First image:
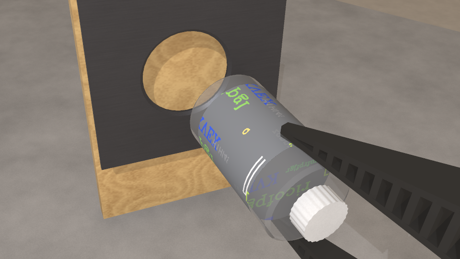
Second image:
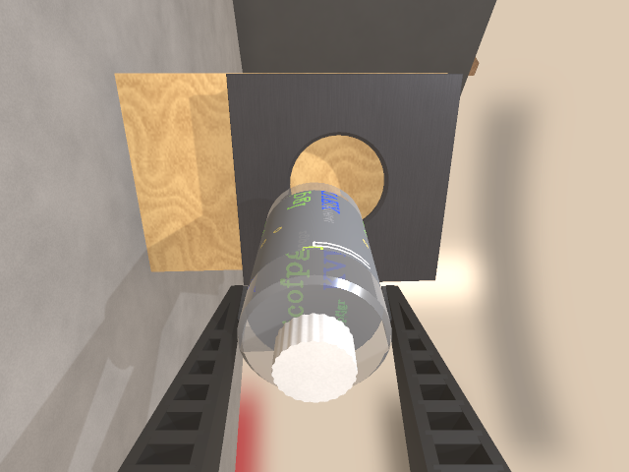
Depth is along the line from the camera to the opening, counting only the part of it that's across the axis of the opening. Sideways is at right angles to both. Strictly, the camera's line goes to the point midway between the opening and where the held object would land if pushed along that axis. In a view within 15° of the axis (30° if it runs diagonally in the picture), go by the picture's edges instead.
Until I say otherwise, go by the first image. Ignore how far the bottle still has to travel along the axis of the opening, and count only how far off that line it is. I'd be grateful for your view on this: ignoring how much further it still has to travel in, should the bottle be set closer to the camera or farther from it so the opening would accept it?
closer

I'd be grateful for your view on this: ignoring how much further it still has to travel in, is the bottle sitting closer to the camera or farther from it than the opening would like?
farther

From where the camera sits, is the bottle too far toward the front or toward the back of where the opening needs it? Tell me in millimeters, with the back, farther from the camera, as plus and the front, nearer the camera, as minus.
+21.3 mm

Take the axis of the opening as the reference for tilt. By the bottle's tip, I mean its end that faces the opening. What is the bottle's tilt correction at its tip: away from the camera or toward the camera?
The tip needs 5° away from the camera.

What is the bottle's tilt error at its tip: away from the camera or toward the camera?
The tip is off by 5° toward the camera.

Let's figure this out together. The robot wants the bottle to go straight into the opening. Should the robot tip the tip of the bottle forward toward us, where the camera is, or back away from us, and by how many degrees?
Back away from us, 5 degrees.

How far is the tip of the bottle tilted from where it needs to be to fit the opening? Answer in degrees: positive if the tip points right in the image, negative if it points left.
-3°

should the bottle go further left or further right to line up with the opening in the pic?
further left

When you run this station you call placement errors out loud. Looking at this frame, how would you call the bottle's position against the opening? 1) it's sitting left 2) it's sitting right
2

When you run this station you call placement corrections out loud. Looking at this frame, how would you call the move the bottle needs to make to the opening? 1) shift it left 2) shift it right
1
